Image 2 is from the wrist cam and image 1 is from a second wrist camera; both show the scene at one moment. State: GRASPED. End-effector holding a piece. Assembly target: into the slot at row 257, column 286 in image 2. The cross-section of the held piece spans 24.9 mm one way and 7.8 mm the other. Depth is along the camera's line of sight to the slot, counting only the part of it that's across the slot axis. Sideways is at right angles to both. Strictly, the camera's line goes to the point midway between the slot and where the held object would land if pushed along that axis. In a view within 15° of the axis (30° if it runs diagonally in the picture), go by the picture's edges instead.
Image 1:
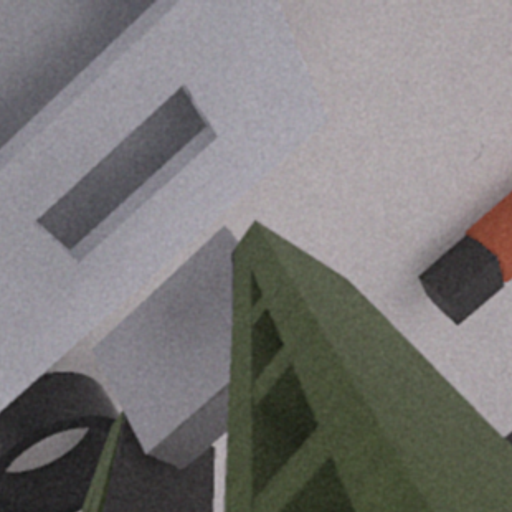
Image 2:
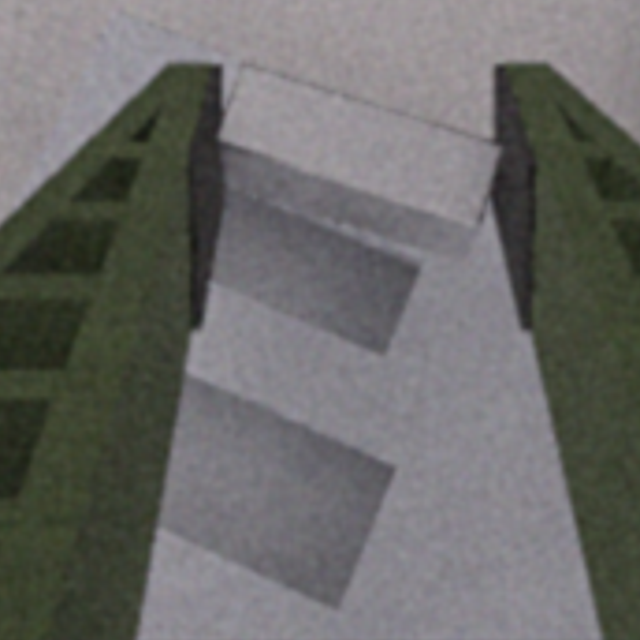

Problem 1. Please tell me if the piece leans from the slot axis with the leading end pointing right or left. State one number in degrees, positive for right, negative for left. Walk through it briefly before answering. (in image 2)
Leading end at (356, 188)
20 mm back along its center line: (359, 143)
If it were straight, that would be at (352, 127)
The difference has a component of 7.0 px right
At about 11.17 px/mm, that's 7.0 / 11.17 = 0.6 mm
Its tail end leans asin(0.6 / 20) = 2° that way, so its leading end points left
Answer: -2
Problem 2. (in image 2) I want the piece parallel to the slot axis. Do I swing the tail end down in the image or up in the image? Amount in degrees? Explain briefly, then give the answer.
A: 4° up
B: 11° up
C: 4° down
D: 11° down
Leading end at (356, 188)
20 mm back along its center line: (359, 143)
If it were straight, that would be at (352, 127)
The difference has a component of 15.8 px down in the image
At about 10.76 px/mm, that's 15.8 / 10.76 = 1.5 mm
Its tail end leans asin(1.5 / 20) = 4° that way, so its leading end points up in the image
Answer: A
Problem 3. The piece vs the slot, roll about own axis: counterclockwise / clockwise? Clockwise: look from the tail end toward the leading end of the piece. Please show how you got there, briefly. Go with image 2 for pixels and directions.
Across its leading end, its midline runs from (240, 150) to (475, 226)
Matched to the slot, that would run from (244, 140) to (471, 238)
So it's rolled about 6° counterclockwise
Answer: counterclockwise
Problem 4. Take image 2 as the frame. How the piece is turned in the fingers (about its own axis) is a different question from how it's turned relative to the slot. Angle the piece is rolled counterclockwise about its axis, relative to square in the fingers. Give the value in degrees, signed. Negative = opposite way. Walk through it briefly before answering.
Across its leading end, its midline runs from (240, 150) to (475, 226)
Square in the fingers, that would run from (233, 188) to (480, 188)
So it's rolled about 18° clockwise
Answer: -18
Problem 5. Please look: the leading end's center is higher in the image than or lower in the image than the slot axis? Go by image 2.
higher
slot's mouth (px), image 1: (128, 178)
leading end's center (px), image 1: (171, 299)
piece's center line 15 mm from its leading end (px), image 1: (219, 372)
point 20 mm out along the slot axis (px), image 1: (196, 258)
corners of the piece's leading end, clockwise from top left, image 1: (90, 347), (223, 223), (251, 252), (125, 367)
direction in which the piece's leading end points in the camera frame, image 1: [-0.42, -0.69, 0.58]
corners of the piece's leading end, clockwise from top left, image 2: (252, 115), (486, 189), (463, 264), (227, 187)
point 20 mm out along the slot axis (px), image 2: (274, 210)
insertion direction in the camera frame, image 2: [0.03, 0.38, 0.93]
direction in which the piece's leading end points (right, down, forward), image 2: [0.00, 0.31, 0.95]
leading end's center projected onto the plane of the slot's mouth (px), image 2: (360, 231)
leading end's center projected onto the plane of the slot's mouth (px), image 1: (117, 229)
